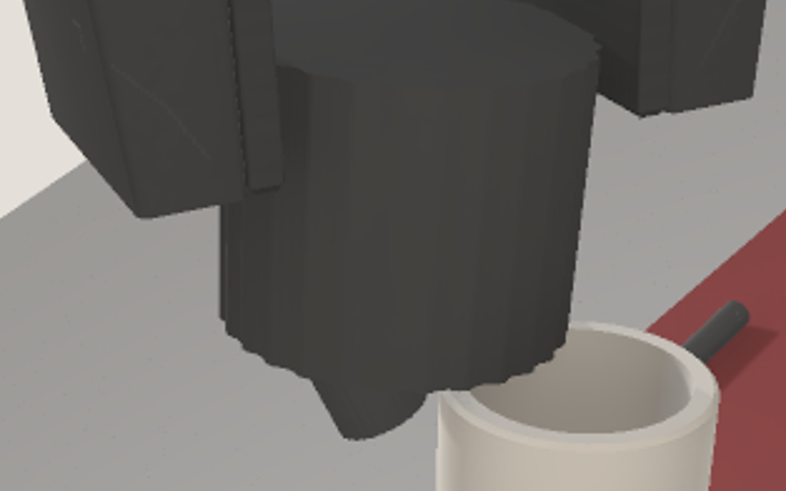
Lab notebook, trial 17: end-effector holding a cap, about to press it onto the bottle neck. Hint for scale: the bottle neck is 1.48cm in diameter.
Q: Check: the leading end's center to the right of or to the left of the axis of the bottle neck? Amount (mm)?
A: 10 mm left

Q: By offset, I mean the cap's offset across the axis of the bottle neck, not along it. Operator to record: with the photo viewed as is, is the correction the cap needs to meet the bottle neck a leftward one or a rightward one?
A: Rightward

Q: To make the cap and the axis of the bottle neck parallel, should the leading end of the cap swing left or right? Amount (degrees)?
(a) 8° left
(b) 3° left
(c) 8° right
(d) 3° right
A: d

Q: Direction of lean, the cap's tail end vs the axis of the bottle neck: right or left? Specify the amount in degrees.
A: 3° right

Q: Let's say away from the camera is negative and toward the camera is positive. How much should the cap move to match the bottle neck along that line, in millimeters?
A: +5 mm

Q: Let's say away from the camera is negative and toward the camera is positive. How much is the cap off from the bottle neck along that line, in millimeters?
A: -5 mm

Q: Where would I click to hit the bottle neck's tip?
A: [579, 378]

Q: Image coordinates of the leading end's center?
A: [394, 314]

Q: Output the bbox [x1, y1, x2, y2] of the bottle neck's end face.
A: [440, 318, 720, 446]

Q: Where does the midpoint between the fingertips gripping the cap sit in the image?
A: [400, 106]

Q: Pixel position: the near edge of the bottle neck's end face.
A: [583, 446]

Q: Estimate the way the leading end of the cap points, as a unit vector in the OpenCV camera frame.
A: [-0.07, 0.85, 0.52]

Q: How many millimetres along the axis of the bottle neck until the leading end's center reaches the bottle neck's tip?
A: 1 mm

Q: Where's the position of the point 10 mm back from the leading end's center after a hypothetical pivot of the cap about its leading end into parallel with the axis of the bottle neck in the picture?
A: [395, 139]

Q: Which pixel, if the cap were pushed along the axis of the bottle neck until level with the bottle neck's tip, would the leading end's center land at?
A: [394, 330]
